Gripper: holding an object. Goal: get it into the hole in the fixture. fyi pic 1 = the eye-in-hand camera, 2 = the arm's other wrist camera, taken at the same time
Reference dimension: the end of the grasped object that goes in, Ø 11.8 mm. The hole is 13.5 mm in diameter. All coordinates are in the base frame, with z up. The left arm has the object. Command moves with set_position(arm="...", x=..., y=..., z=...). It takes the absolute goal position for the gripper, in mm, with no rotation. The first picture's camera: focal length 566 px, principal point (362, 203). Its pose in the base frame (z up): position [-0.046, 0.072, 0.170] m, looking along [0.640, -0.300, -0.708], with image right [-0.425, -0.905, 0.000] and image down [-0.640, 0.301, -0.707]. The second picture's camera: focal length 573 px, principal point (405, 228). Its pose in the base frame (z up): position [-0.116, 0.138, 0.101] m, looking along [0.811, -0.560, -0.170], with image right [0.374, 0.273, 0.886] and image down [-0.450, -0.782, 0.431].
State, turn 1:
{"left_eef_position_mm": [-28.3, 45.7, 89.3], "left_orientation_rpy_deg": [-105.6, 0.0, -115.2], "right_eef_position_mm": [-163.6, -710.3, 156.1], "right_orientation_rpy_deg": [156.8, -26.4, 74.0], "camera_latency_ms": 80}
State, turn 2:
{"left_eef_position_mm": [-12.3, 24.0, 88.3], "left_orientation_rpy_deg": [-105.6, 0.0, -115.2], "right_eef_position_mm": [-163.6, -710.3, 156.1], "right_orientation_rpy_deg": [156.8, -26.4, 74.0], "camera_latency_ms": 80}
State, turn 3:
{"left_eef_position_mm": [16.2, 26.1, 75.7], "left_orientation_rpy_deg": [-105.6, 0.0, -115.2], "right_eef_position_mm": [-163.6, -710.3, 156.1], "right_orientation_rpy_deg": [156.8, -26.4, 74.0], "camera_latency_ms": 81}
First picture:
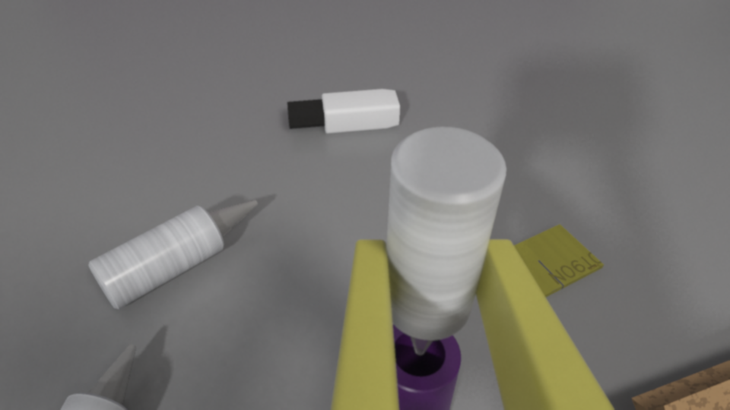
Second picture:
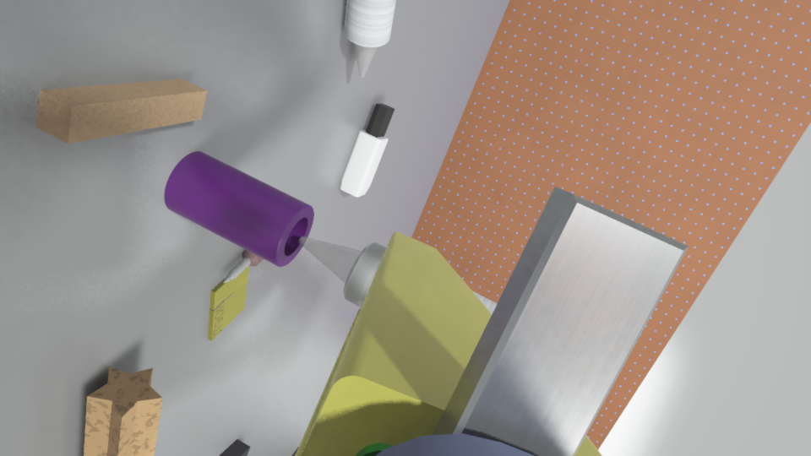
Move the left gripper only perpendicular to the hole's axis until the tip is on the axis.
set_position(arm="left", x=16.8, y=25.8, z=75.7)
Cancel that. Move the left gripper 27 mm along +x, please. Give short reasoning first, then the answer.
Now at [16.2, 26.1, 75.7]
Move by [27.0, 0.0, 0.0]
x: 16.2 + 27.0 = 43.2
y: 26.1 + 0.0 = 26.1
z: 75.7 + 0.0 = 75.7
Answer: set_position(arm="left", x=43.2, y=26.1, z=75.7)
